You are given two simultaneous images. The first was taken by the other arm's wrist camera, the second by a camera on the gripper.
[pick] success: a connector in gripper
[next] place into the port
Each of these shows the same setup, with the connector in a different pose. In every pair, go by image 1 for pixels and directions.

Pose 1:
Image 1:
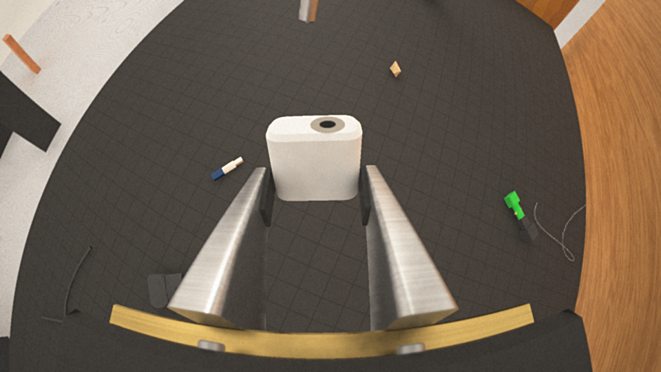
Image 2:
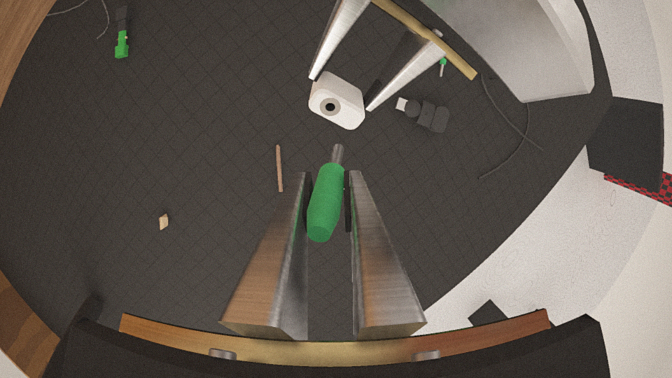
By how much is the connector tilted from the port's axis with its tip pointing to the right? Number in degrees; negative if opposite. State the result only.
-10
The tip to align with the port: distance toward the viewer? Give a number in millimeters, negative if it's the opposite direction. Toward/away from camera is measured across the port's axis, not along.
-0.6
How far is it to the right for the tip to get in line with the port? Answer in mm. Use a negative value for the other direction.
4.2
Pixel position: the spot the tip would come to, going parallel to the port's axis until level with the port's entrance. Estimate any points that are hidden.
(311, 126)

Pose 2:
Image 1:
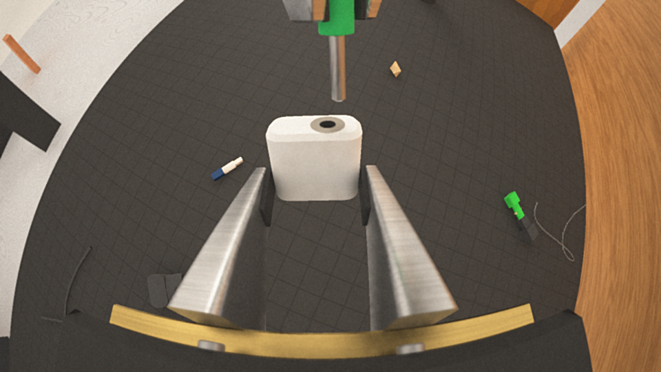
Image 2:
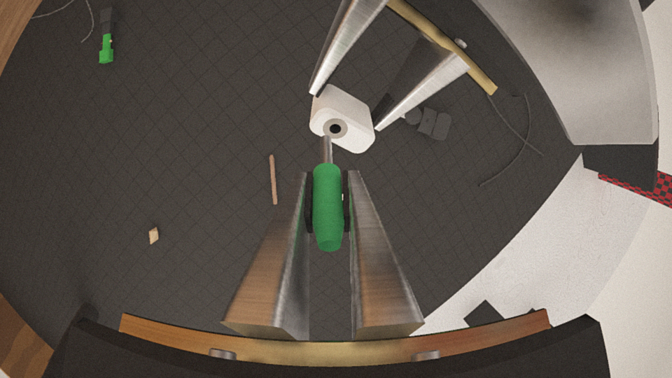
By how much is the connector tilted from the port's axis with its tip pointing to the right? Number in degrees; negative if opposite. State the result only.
2
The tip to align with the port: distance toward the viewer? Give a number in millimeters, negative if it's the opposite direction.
1.7
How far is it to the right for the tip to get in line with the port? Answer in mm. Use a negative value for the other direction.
-3.0
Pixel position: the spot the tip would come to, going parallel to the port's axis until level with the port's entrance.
(338, 121)

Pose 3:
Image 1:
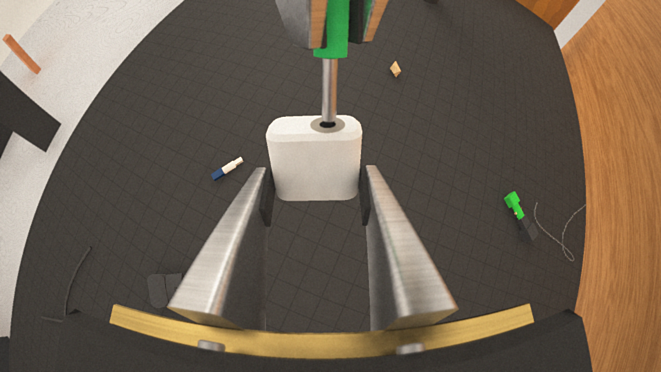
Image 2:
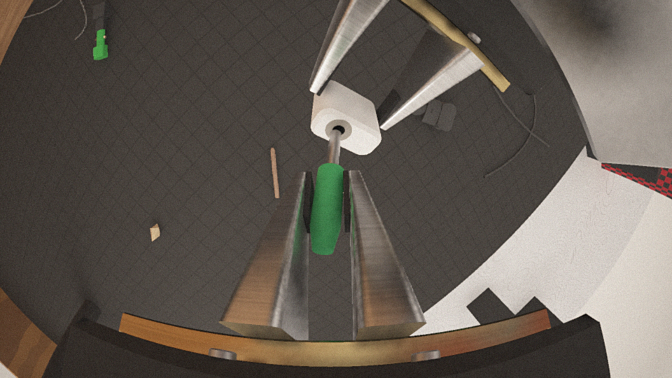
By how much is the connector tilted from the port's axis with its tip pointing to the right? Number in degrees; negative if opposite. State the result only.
-2
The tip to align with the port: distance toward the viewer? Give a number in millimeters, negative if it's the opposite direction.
1.3
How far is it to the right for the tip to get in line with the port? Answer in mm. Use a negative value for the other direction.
-0.4
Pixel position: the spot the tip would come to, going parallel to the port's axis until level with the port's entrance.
(328, 122)
